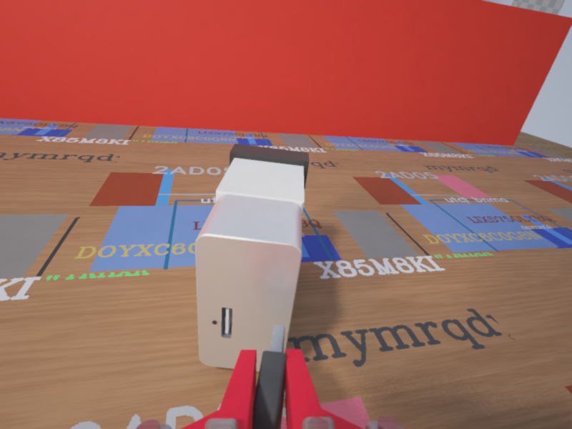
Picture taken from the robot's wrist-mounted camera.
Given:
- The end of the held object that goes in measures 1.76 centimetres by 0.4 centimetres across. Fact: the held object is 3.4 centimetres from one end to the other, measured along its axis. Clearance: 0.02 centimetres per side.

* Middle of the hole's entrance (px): (226, 323)
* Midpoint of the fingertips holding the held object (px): (270, 376)
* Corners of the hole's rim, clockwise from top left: (221, 307), (232, 308), (231, 338), (221, 337)
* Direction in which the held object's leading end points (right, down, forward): [0.12, -0.60, 0.79]
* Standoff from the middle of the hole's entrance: 10.0 mm
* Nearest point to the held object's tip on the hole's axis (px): (221, 343)
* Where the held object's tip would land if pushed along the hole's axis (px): (280, 318)
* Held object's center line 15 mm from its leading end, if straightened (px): (276, 376)
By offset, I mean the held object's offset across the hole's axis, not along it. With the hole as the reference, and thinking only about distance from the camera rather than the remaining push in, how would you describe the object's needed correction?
Further from the camera
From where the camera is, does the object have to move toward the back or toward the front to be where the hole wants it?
back
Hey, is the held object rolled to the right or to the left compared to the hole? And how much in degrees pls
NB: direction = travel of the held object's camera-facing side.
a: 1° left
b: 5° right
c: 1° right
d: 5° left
d
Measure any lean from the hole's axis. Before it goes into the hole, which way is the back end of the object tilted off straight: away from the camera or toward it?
The back end is tilted 8° away from the camera.
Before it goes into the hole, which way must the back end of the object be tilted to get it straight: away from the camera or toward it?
The back end must be tilted 8° toward the camera.
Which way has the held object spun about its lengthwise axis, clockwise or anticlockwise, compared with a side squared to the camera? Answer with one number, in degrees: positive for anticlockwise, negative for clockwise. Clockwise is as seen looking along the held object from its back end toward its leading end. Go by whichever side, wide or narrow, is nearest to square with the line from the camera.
4
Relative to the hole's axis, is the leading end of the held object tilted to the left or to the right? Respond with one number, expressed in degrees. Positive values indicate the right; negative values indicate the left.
3
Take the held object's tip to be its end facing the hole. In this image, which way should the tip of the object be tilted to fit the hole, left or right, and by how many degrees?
Left, 3 degrees
